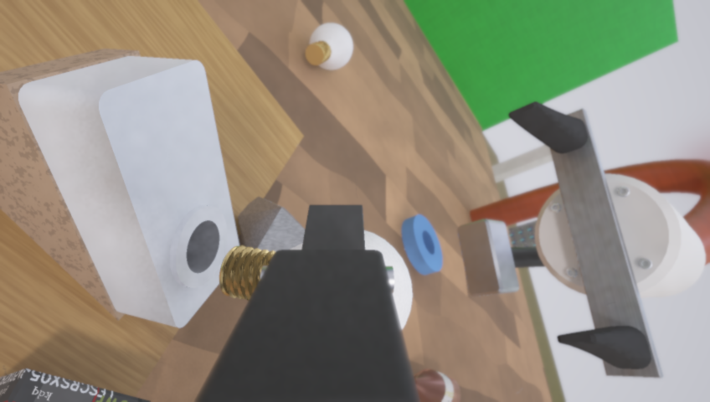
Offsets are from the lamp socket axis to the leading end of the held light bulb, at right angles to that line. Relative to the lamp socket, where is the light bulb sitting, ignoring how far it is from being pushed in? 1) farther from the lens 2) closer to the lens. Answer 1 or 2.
2
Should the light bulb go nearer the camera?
No
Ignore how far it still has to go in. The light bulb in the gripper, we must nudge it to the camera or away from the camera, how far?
Away from the camera, 3.9 mm.
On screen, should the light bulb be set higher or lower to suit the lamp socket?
higher
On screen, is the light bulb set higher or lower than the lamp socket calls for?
lower
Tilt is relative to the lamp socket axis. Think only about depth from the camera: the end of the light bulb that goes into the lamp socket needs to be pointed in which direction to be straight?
Toward the camera
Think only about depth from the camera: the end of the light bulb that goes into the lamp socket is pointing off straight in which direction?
Away from the camera
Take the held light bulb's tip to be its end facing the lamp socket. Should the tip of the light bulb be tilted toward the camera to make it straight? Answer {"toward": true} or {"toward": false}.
{"toward": true}
